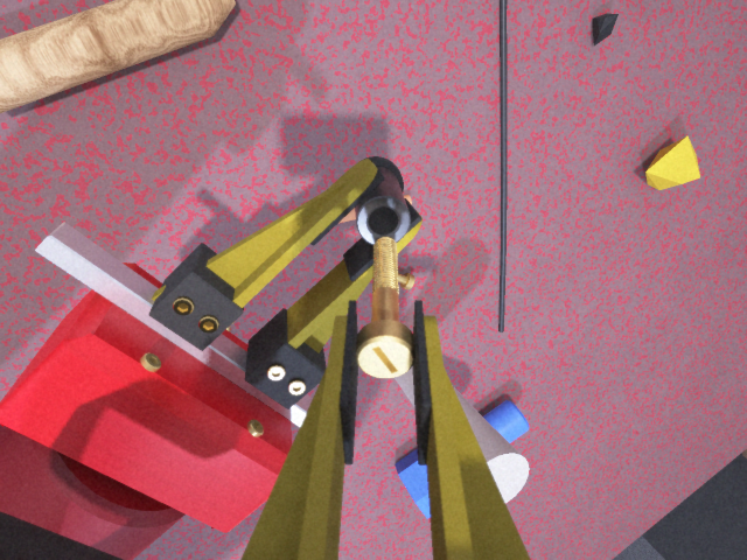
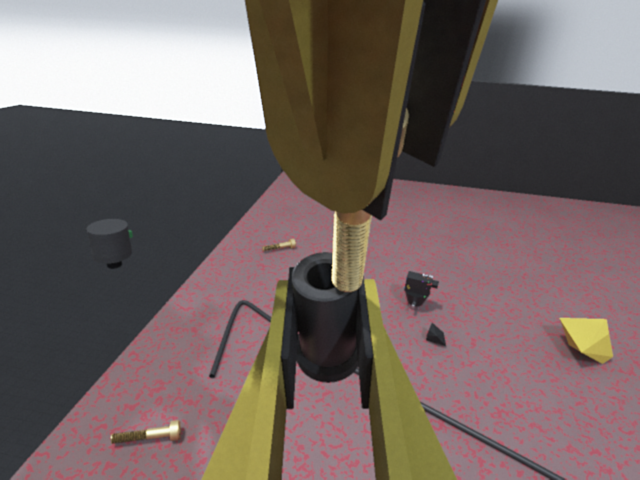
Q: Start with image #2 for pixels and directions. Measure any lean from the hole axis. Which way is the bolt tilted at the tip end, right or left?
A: Left
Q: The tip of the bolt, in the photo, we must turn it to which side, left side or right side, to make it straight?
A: right
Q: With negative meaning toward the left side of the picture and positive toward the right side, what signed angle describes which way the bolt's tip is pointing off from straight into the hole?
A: -2°
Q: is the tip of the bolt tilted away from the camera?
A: yes
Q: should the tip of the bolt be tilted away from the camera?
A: no
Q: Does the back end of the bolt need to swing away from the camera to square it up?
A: Yes
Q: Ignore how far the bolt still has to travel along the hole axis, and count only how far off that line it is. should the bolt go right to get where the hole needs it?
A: no
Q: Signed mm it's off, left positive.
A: -4.5 mm
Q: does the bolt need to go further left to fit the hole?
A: yes
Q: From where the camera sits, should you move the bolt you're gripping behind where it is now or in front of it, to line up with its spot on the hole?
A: Behind
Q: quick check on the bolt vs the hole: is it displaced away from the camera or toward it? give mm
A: toward the camera, 3.5 mm
